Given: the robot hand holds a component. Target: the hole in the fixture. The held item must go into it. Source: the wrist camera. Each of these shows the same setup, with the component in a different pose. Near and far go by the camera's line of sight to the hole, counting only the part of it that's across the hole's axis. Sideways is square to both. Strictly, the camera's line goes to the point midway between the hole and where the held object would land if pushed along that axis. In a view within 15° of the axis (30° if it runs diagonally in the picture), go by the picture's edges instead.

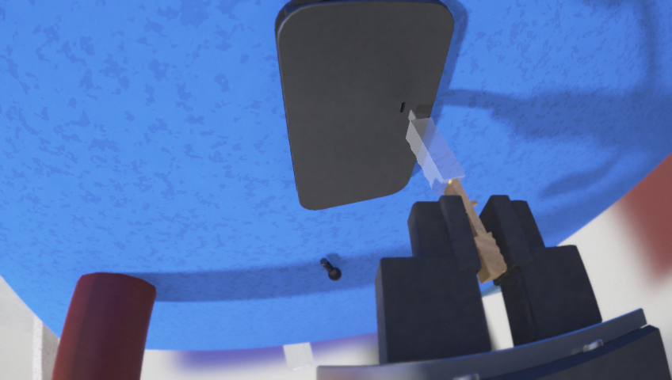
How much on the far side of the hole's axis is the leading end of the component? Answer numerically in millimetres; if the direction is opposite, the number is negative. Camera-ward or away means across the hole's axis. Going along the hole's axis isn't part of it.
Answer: 1.5
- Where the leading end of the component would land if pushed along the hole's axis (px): (406, 108)
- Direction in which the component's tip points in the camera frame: [-0.24, -0.80, 0.55]
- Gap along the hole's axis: 3.5 mm

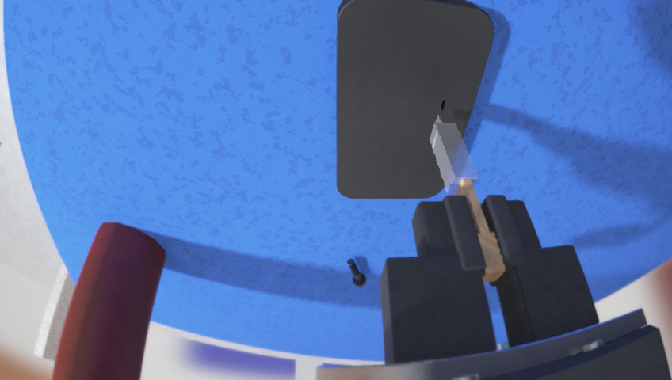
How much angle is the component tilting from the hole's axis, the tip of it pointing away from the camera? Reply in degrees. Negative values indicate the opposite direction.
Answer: -2
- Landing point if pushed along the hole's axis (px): (432, 108)
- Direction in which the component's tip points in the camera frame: [-0.03, -0.78, 0.63]
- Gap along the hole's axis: 7.6 mm

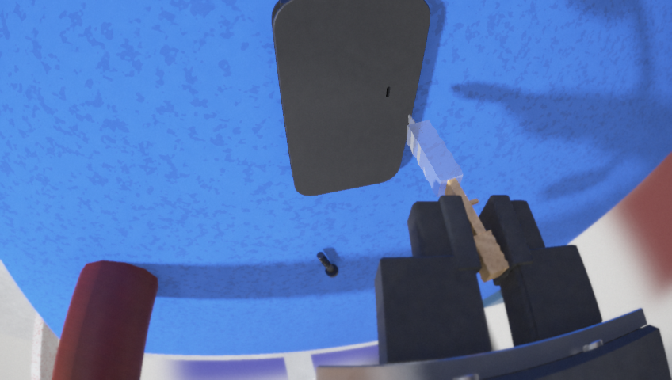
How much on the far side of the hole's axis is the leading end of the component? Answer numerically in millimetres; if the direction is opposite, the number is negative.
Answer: 1.9
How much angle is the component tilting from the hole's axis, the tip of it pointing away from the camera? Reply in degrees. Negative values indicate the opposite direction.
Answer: 0
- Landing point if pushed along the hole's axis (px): (392, 93)
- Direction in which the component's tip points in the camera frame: [-0.24, -0.77, 0.60]
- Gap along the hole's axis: 17.4 mm

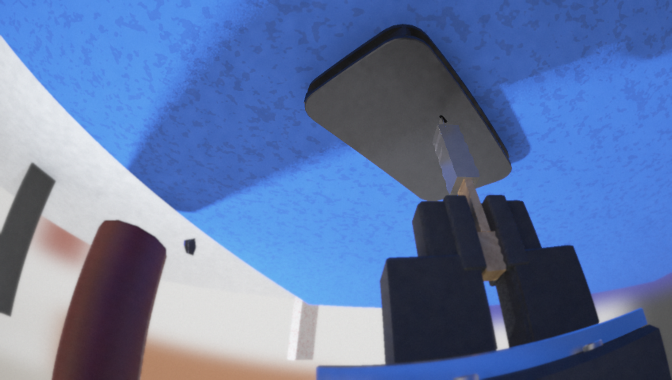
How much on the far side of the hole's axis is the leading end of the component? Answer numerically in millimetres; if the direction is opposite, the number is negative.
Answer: -2.4
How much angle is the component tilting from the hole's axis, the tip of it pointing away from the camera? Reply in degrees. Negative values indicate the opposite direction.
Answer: 8
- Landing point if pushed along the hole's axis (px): (439, 115)
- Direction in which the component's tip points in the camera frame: [0.00, -0.76, 0.65]
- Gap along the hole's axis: 3.5 mm

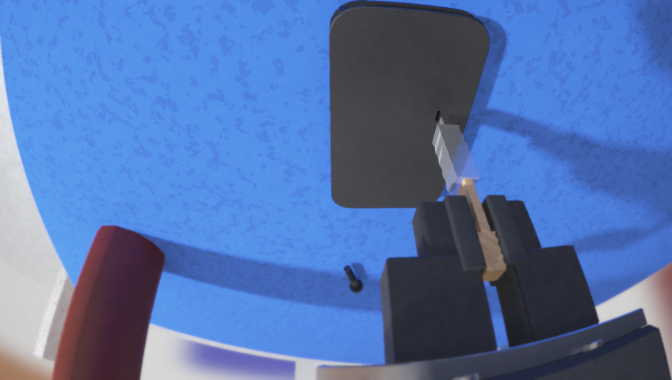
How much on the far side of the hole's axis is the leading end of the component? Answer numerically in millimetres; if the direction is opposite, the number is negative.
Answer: 0.0
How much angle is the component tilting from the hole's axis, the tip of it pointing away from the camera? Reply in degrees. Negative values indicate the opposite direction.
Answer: 0
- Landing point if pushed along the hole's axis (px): (437, 116)
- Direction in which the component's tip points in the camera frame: [0.00, -0.76, 0.65]
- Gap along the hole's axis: 3.8 mm

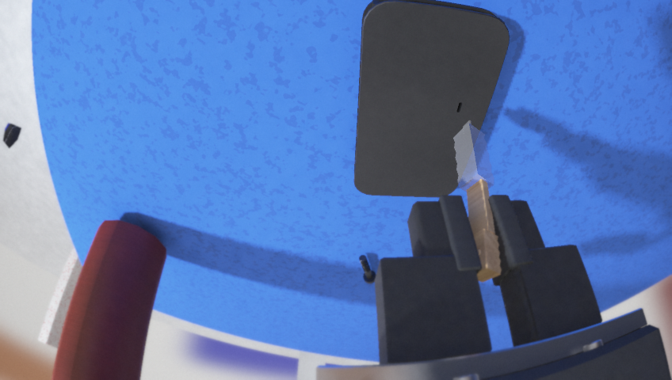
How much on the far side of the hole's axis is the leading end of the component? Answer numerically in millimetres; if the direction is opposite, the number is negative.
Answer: 0.0
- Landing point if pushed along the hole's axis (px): (459, 107)
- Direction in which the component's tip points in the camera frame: [0.20, -0.75, 0.63]
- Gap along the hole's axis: 11.7 mm

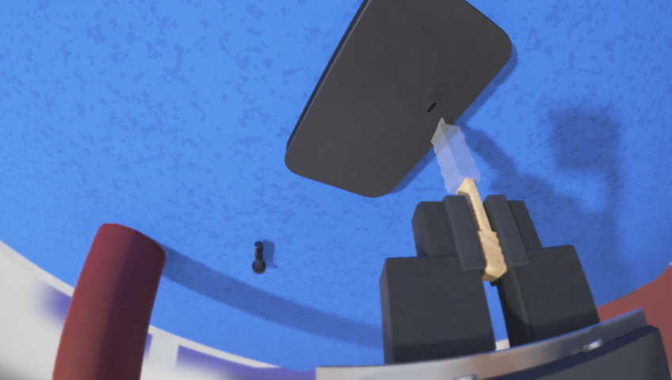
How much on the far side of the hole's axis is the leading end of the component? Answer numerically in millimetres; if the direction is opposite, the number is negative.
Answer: 3.4
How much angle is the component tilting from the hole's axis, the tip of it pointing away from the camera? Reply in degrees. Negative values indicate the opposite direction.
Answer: 0
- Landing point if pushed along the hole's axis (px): (436, 113)
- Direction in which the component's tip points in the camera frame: [0.00, -0.76, 0.65]
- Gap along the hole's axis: 6.0 mm

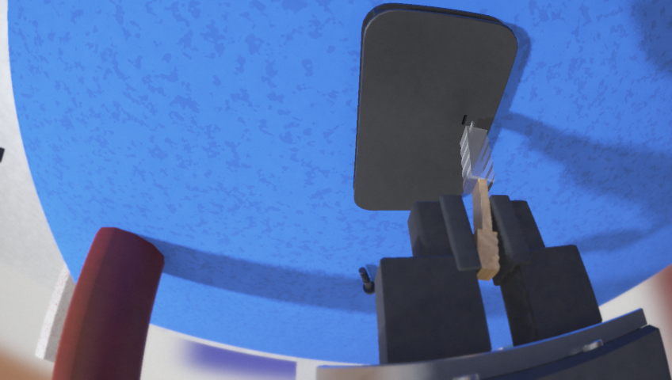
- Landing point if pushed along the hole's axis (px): (468, 120)
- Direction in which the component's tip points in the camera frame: [0.24, -0.74, 0.63]
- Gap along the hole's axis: 3.4 mm
